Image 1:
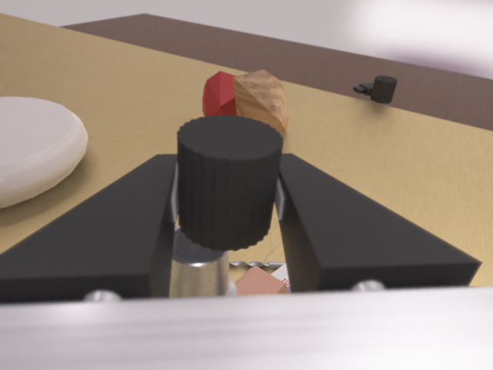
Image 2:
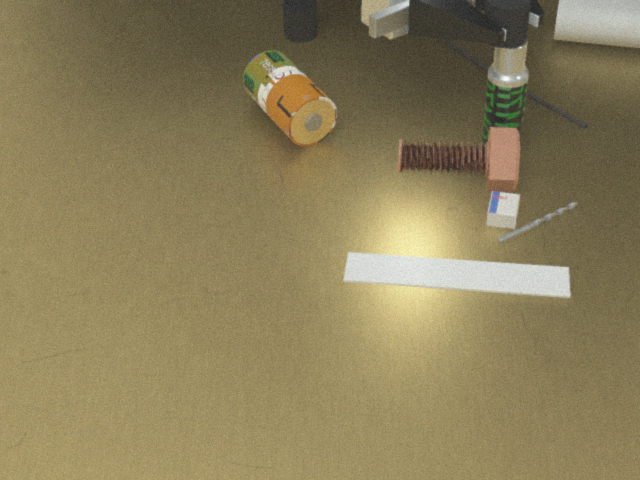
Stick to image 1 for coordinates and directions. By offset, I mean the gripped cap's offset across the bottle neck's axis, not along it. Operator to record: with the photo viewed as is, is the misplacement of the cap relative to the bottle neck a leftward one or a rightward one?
Rightward
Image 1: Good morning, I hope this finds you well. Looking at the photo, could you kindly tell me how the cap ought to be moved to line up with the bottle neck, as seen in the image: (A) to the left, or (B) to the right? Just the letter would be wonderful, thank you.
A
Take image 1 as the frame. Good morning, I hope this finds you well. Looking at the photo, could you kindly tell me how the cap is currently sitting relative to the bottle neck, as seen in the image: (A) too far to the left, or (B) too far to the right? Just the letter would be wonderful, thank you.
B
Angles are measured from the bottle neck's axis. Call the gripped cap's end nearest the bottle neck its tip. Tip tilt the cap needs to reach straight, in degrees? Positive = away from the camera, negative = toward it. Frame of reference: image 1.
+2°
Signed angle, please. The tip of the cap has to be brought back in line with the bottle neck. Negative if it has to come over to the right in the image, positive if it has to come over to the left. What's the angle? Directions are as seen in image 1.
-2°
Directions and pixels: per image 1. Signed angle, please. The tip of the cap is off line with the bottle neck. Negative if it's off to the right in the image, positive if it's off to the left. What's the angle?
2°
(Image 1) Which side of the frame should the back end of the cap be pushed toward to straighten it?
Left
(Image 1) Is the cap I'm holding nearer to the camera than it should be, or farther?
It's farther than it should be.
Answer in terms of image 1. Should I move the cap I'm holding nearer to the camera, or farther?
I should move it nearer.
